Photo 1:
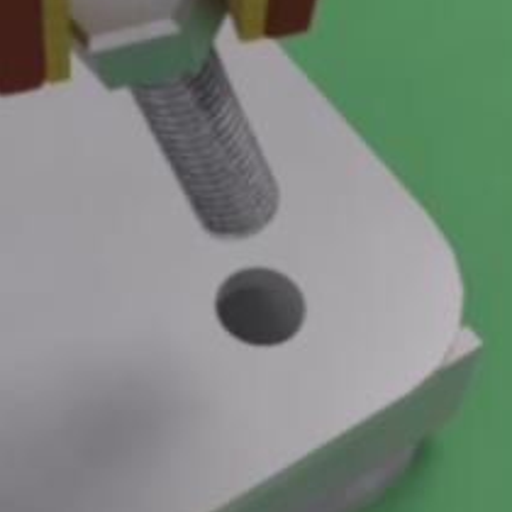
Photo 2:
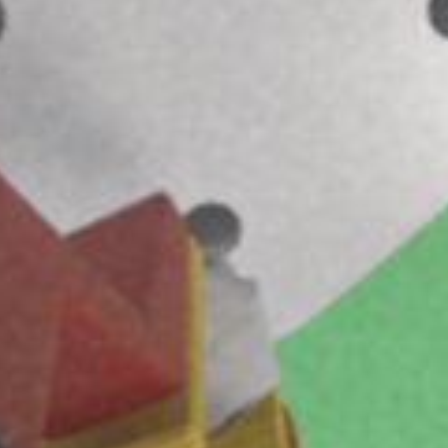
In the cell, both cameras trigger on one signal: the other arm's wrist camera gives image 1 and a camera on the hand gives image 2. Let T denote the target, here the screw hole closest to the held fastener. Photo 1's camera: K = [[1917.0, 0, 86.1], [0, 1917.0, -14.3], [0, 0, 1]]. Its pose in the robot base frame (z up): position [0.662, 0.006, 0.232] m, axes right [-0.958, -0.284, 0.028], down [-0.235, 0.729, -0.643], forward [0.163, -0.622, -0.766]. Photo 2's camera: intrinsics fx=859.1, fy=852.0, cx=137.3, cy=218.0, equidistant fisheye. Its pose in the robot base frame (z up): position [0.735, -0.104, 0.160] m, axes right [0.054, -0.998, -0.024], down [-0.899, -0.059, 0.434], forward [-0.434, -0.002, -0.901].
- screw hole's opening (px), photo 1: (260, 306)
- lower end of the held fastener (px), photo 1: (237, 204)
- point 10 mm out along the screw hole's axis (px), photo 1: (268, 262)
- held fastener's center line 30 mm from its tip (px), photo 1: (161, 45)
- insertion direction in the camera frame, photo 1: [-0.03, 0.64, 0.77]
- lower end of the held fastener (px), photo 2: (202, 279)
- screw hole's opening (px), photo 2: (210, 231)
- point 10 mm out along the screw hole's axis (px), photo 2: (214, 259)
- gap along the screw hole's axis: 24 mm
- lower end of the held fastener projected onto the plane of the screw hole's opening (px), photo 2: (196, 207)
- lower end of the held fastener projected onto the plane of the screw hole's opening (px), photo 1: (219, 316)

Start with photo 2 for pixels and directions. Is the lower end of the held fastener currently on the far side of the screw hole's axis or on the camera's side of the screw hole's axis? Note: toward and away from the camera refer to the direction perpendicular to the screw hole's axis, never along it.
camera's side

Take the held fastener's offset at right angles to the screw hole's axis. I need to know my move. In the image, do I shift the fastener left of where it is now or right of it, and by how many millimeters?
Right of it, 2 mm

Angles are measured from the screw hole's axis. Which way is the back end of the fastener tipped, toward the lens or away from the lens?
Toward the lens
